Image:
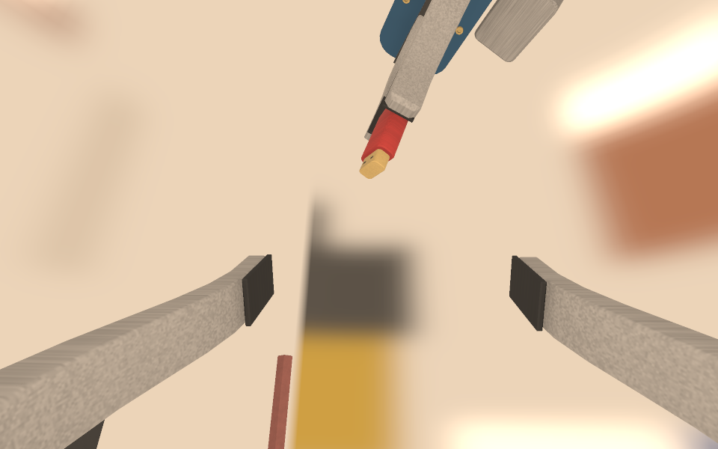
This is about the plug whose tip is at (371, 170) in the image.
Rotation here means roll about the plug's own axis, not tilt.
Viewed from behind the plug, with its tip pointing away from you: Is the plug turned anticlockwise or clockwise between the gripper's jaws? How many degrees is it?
Anticlockwise, 15°
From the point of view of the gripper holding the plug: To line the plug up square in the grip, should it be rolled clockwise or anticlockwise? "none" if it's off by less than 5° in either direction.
Clockwise
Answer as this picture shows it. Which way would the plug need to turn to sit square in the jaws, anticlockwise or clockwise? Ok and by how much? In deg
Anticlockwise, 15°
